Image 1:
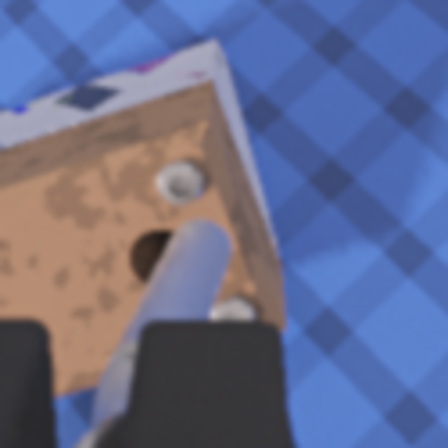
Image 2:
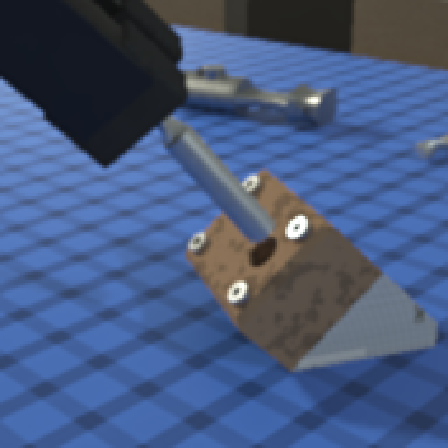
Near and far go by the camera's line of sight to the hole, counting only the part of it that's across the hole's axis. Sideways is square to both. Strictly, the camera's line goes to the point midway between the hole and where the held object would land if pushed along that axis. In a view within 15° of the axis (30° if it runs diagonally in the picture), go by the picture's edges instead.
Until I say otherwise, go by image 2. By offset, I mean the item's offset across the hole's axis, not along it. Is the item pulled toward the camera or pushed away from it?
pulled

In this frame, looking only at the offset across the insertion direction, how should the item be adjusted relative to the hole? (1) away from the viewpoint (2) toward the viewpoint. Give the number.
1

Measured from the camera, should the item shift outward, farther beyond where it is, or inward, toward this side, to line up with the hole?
Outward

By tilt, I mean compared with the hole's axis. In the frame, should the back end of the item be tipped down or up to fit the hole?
down

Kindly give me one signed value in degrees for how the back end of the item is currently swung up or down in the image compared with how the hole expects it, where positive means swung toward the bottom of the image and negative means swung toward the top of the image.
-6°

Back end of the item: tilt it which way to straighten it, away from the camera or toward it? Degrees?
Toward the camera, 6°

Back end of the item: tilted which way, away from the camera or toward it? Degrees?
Away from the camera, 6°

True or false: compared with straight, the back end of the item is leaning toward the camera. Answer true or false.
false
